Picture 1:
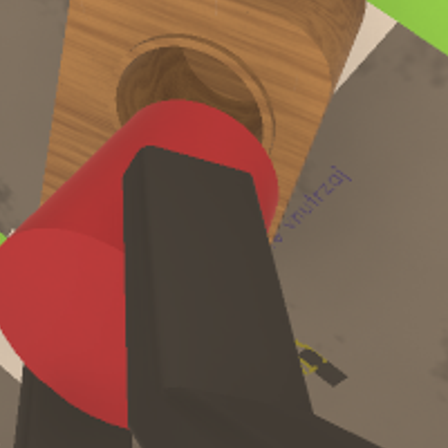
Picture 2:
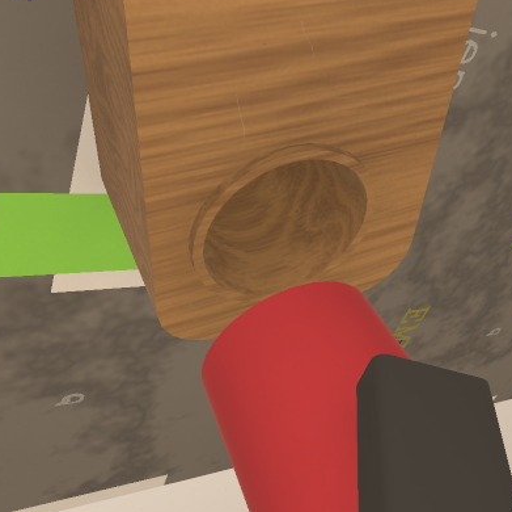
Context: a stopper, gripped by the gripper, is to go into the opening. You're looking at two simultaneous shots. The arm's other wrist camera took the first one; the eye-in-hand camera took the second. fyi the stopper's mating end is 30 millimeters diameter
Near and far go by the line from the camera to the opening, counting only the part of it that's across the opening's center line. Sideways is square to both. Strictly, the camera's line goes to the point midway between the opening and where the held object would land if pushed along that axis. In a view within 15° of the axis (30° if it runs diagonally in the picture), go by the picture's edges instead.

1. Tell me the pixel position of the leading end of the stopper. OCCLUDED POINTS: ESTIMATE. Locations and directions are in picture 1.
(194, 175)
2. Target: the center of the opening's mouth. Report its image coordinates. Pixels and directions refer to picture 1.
(185, 118)
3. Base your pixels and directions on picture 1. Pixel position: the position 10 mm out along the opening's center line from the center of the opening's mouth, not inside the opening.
(166, 144)
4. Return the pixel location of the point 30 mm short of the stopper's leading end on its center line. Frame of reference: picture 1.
(112, 301)
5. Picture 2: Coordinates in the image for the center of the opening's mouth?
(288, 231)
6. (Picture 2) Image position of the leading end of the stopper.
(288, 346)
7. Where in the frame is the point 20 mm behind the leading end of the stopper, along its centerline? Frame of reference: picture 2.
(347, 454)
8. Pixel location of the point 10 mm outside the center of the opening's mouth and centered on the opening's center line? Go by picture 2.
(313, 271)
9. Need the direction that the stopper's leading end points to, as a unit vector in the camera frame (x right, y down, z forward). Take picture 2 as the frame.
[-0.46, -0.67, 0.58]
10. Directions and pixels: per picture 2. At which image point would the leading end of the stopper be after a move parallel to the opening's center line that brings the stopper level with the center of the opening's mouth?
(242, 260)
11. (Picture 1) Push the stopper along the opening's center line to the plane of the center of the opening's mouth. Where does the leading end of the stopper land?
(231, 118)
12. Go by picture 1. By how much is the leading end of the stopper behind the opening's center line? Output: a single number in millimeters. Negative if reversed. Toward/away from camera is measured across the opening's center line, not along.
-6.2
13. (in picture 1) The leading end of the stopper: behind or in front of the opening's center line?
in front
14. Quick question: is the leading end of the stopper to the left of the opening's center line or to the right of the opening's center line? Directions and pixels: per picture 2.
left
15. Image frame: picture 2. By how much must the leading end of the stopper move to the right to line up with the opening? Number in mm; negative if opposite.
9.4
